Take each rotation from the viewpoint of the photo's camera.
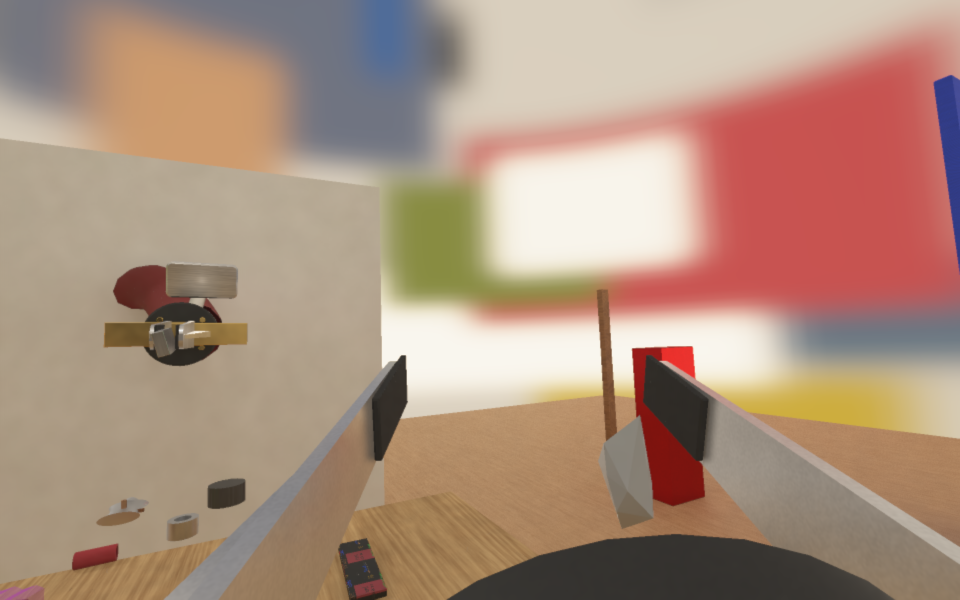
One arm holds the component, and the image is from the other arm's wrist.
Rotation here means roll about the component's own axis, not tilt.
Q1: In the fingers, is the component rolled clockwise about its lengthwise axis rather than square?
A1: no
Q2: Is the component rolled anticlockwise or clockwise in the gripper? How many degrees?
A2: 16° anticlockwise
